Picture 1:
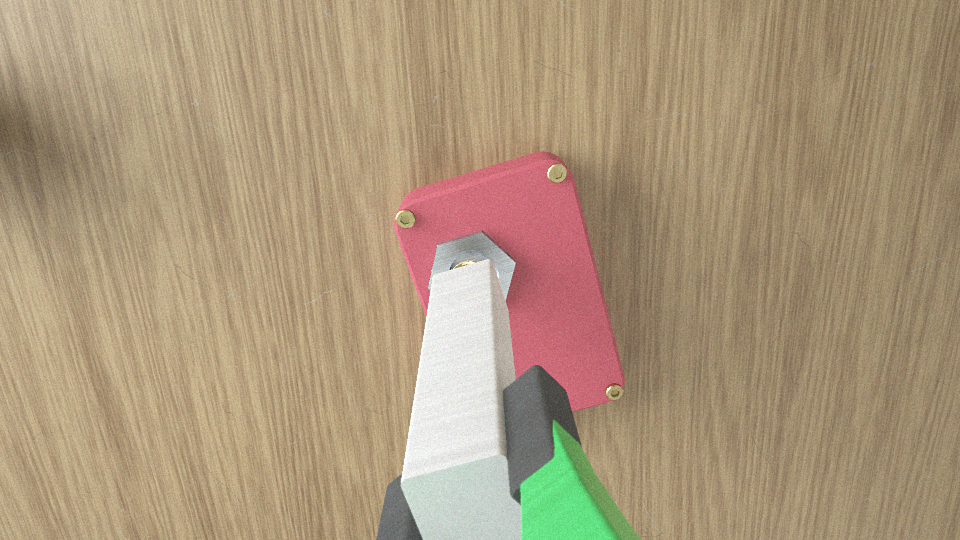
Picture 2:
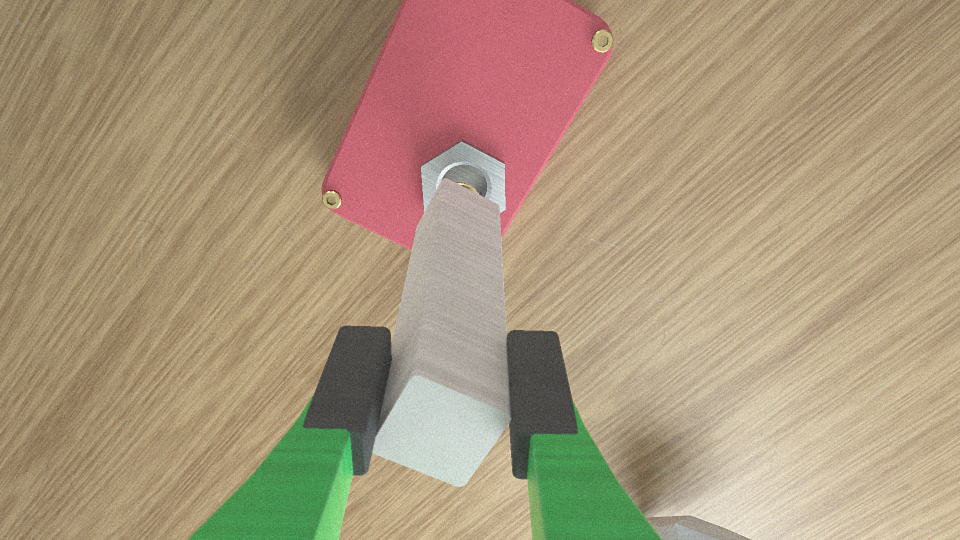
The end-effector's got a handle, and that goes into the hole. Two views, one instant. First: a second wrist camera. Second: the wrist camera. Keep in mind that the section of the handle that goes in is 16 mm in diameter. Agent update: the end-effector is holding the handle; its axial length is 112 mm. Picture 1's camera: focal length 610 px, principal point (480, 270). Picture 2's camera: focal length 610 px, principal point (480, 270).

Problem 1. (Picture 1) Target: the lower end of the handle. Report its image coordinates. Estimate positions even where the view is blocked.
(471, 281)
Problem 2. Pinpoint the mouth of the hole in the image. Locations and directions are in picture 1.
(471, 275)
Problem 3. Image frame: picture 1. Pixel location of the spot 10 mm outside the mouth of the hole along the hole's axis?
(471, 285)
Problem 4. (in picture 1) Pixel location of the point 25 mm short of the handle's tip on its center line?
(470, 309)
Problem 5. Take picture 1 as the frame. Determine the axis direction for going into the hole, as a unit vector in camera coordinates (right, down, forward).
[-0.01, -0.33, 0.94]
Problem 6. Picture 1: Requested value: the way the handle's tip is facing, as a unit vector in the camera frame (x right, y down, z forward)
[-0.01, -0.33, 0.94]
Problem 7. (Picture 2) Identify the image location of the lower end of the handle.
(458, 204)
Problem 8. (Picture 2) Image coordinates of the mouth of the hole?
(463, 188)
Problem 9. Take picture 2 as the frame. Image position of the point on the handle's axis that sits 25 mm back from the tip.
(456, 233)
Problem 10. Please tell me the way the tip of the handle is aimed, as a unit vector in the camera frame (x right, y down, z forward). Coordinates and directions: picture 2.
[0.00, -0.44, 0.90]
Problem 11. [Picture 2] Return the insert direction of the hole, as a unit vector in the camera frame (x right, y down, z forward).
[0.00, -0.44, 0.90]
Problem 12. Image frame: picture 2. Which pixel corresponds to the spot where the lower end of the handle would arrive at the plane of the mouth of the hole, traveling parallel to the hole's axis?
(459, 192)
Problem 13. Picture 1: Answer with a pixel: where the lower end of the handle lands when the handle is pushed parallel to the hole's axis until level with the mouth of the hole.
(471, 270)
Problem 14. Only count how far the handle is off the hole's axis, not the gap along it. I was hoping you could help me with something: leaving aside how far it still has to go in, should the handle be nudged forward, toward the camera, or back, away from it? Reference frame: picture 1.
back
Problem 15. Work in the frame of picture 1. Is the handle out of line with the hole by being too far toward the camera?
Yes
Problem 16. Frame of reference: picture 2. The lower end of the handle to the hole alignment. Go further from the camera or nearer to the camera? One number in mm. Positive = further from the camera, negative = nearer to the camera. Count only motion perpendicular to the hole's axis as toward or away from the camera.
-2
